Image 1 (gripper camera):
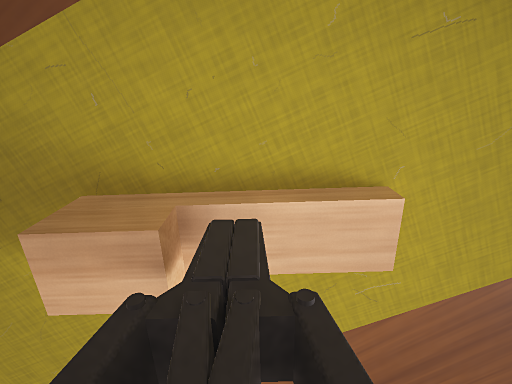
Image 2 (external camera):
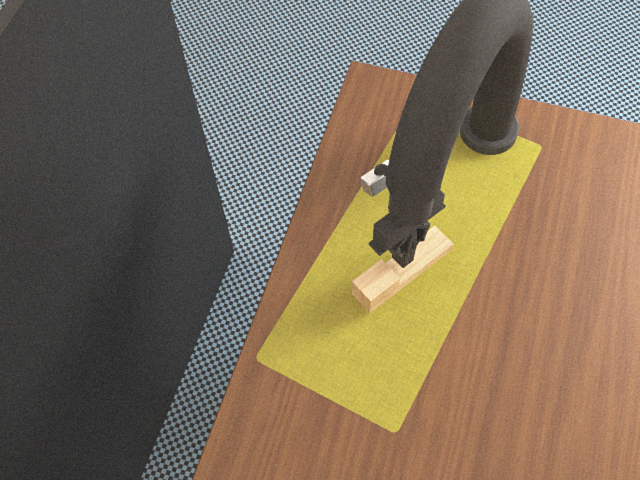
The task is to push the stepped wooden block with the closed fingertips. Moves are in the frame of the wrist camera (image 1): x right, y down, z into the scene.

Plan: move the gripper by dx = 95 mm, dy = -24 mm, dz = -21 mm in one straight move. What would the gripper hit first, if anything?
Nothing
